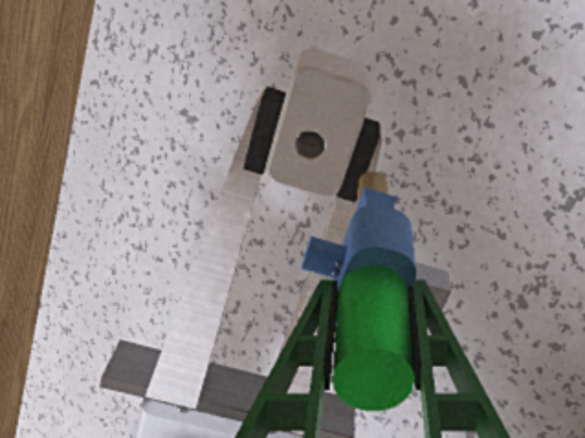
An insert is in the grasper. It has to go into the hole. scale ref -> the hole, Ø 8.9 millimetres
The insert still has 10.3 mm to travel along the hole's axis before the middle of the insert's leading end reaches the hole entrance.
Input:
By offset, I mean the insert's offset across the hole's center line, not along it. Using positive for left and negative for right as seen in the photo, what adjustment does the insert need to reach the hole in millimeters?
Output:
+19.7 mm
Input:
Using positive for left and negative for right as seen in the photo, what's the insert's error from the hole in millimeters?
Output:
-19.7 mm
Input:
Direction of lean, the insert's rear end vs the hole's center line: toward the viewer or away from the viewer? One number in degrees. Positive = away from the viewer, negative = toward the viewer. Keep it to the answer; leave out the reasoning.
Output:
0
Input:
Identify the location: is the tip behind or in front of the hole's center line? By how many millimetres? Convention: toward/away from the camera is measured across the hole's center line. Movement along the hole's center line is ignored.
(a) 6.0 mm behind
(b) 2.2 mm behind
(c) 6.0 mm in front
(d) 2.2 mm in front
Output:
a
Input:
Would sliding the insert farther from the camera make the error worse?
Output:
Yes
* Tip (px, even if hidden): (373, 184)
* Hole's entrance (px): (310, 145)
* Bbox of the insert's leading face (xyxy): [359, 171, 387, 196]
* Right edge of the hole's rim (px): (324, 146)
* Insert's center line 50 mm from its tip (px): (373, 275)
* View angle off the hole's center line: 22 deg
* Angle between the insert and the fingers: 5 deg
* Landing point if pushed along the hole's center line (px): (372, 170)
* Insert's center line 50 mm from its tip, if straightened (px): (373, 275)
